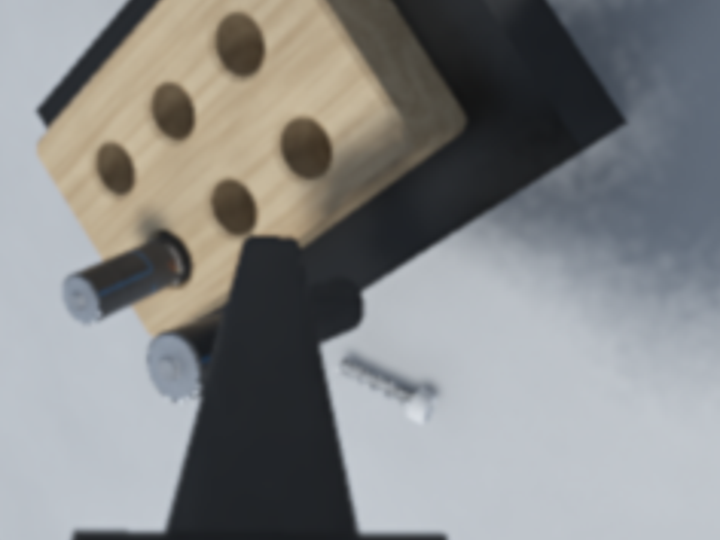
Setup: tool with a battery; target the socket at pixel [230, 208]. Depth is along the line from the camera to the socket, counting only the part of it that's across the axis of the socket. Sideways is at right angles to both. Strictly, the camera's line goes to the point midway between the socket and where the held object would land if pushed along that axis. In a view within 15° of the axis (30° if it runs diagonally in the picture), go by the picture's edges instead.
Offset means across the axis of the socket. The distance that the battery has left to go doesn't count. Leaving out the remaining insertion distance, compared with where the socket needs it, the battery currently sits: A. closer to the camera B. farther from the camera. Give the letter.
A

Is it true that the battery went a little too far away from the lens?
No

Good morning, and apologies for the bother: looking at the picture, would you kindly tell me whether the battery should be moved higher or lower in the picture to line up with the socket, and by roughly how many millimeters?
Higher, by 25.1 mm

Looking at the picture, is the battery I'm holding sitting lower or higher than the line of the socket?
lower

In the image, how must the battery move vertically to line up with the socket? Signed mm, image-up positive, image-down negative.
+25.1 mm

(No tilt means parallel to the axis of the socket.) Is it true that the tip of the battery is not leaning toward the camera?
Yes

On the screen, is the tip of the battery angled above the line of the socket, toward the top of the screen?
No

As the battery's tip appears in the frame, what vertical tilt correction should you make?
Tip tilted up

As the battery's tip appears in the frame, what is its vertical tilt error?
Tip tilted down
